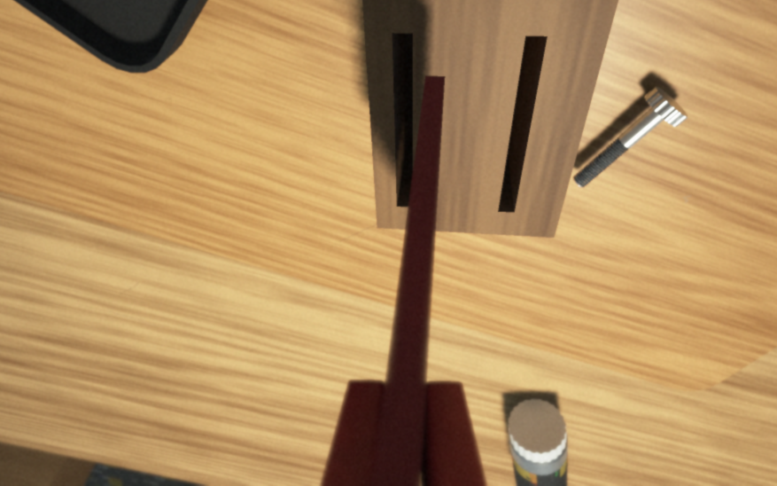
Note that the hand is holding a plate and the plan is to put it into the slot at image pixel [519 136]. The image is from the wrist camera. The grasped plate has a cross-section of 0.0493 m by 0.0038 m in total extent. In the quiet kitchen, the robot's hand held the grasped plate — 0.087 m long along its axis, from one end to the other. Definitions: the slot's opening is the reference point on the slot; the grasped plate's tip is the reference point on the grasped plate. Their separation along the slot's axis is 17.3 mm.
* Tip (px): [430, 177]
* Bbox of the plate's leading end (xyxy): [419, 75, 445, 253]
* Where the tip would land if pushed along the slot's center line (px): [433, 137]
